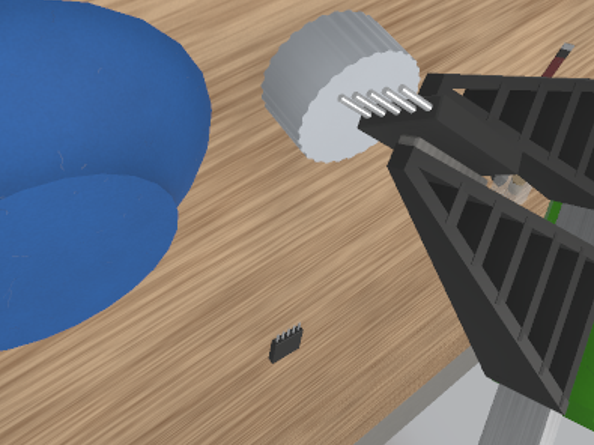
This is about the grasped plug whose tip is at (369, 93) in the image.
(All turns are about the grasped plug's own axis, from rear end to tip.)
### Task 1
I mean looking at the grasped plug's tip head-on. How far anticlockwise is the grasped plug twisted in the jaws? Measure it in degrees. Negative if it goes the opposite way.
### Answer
11

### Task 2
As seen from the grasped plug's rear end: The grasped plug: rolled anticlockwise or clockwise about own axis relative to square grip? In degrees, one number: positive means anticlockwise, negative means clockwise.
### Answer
-11
